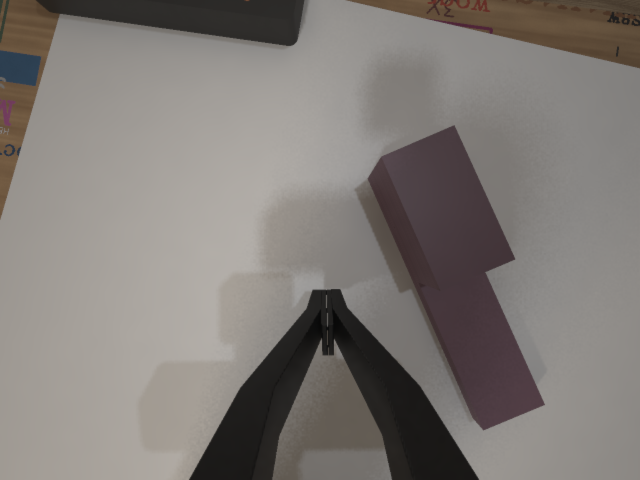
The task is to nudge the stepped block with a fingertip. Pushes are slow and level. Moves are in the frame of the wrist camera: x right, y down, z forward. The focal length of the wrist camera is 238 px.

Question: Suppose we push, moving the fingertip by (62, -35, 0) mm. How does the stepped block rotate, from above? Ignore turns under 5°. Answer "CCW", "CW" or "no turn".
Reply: CW
